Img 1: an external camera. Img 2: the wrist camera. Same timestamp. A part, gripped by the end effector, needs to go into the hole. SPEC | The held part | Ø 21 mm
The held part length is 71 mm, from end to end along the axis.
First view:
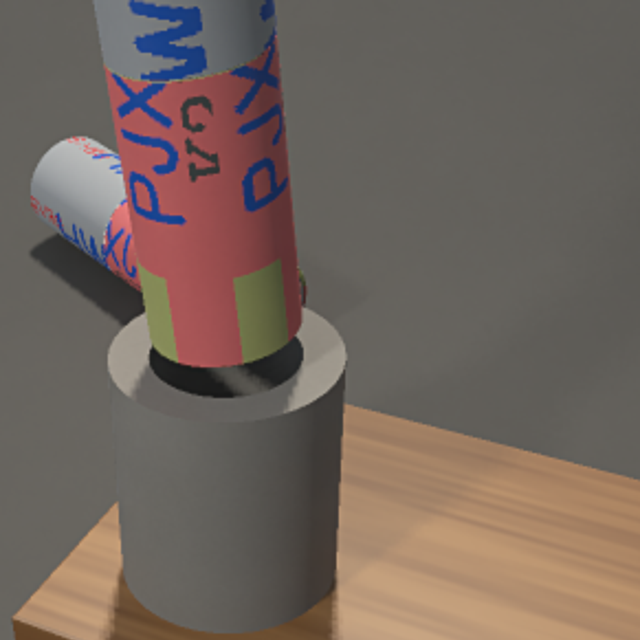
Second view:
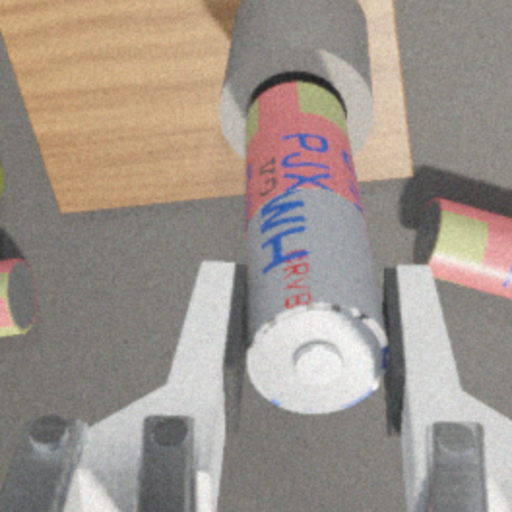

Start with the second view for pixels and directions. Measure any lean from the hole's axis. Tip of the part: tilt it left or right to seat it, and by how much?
Right by 4°

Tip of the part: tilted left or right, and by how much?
Left by 4°

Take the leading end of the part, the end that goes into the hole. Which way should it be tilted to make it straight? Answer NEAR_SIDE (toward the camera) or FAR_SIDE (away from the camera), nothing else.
NEAR_SIDE

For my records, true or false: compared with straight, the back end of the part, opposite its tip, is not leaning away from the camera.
True

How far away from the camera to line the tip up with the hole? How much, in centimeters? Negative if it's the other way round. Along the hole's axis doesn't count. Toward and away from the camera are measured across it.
0.00
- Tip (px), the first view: (225, 326)
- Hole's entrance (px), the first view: (225, 354)
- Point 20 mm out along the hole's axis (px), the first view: (224, 224)
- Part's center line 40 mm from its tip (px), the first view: (189, 43)
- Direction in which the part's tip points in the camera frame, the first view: [0.17, 0.76, 0.62]
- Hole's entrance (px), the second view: (296, 114)
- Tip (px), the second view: (295, 126)
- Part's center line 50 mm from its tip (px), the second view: (310, 275)
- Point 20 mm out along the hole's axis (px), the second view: (293, 169)
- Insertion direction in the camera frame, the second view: [0.02, -0.49, 0.87]
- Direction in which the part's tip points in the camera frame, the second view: [-0.06, -0.43, 0.90]
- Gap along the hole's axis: 0.45 cm
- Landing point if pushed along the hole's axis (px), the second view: (296, 114)
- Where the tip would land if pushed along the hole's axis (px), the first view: (226, 354)
